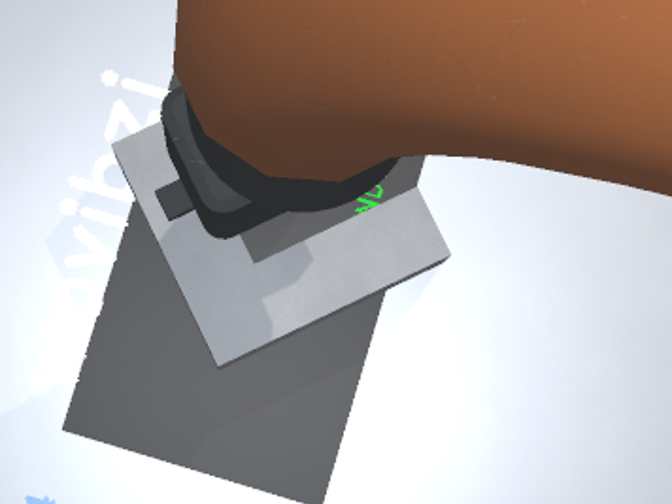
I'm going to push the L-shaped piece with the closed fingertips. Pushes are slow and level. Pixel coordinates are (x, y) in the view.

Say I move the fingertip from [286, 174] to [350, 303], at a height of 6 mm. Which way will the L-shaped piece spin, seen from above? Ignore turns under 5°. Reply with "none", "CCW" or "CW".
CW
